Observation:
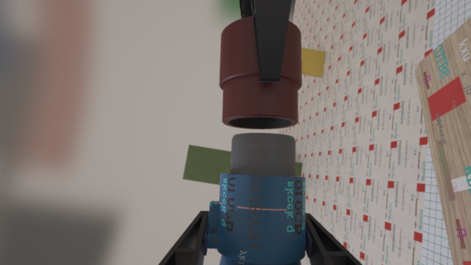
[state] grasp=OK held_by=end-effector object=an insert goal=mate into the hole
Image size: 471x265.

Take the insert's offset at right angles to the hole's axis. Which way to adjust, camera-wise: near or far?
Far.
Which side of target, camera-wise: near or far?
Near.
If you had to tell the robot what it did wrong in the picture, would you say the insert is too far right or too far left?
I'd say it's too far right.
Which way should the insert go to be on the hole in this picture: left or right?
left
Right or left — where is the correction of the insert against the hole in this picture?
Left
